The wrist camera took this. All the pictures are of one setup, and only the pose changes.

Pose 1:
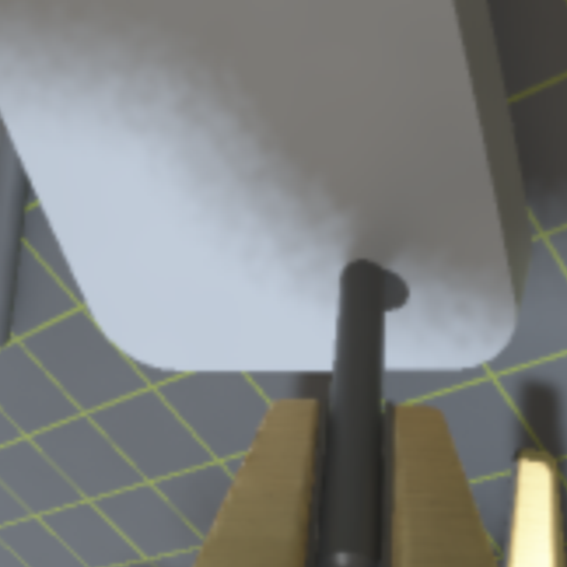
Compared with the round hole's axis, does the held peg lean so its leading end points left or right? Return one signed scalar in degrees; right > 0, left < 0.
-12
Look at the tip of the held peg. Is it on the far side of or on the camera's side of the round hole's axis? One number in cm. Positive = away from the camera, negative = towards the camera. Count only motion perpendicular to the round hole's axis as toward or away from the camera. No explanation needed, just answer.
-0.2
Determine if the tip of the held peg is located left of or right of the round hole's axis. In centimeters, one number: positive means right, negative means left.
-0.3
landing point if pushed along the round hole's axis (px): (366, 268)
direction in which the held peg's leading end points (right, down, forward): [0.07, -0.60, 0.80]

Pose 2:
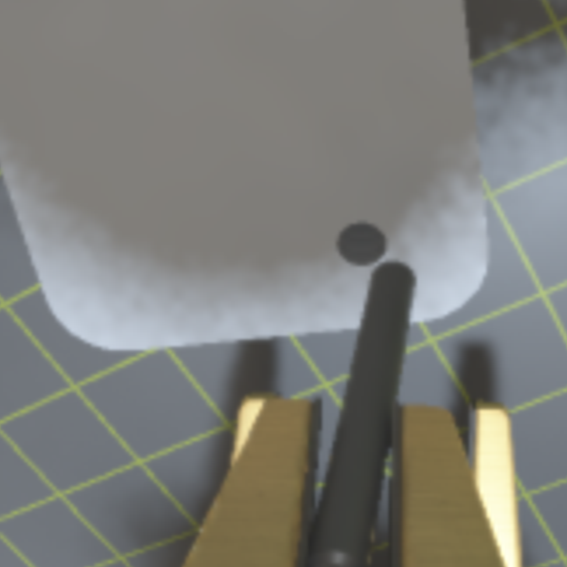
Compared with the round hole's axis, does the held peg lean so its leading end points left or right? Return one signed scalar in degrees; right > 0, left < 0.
+6
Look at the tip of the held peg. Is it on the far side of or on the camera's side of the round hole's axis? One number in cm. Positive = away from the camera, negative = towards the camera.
-0.1
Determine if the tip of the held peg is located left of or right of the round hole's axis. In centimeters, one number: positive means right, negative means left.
+0.4
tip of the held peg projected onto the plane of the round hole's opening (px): (394, 237)
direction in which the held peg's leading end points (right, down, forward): [0.17, -0.59, 0.79]
